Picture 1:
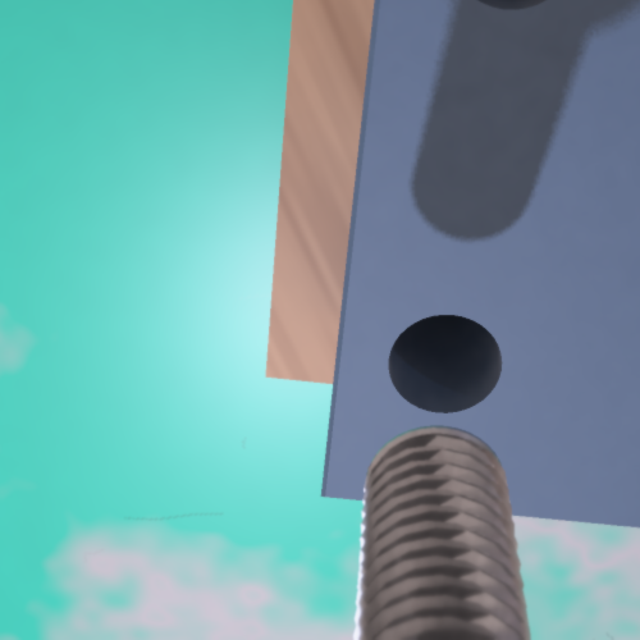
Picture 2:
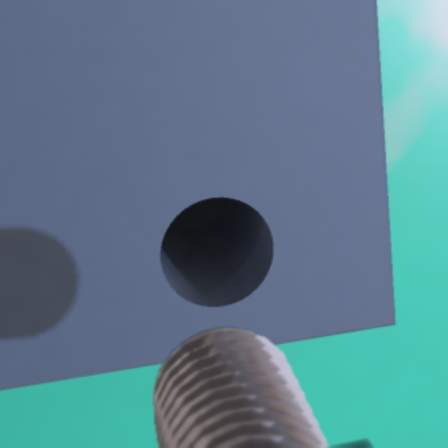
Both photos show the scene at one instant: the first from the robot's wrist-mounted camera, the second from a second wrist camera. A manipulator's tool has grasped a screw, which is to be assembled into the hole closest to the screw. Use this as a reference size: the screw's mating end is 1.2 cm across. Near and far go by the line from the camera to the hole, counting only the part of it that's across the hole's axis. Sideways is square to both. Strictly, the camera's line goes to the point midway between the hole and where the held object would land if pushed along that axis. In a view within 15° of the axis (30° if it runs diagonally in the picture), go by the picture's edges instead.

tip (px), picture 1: (435, 481)
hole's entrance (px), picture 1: (445, 365)
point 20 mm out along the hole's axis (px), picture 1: (453, 475)
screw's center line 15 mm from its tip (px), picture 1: (441, 609)
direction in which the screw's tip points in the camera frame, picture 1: [-0.01, -0.43, 0.90]
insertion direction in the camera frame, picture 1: [-0.01, -0.44, 0.90]
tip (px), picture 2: (222, 390)
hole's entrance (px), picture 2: (217, 252)
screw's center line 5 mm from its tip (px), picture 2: (231, 419)
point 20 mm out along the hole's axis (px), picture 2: (251, 325)
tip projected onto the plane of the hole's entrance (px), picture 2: (183, 279)
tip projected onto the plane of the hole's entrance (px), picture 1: (428, 330)
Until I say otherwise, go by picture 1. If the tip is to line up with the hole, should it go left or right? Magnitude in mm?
right, 1.6 mm
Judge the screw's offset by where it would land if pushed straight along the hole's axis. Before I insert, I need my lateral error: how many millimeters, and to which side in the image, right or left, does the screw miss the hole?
1.6 mm, left
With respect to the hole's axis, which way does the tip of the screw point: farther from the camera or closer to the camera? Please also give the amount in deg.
farther, 0.7 degrees
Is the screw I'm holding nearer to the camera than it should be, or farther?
It's nearer than it should be.
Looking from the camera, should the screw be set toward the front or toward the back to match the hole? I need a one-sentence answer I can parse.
It should be set toward the back.
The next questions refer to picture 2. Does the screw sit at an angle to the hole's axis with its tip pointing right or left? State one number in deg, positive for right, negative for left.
+0.7
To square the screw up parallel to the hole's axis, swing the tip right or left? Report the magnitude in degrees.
left, 0.7 degrees
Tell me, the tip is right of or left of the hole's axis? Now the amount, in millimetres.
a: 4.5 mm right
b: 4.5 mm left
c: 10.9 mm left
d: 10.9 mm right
b
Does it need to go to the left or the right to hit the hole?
right
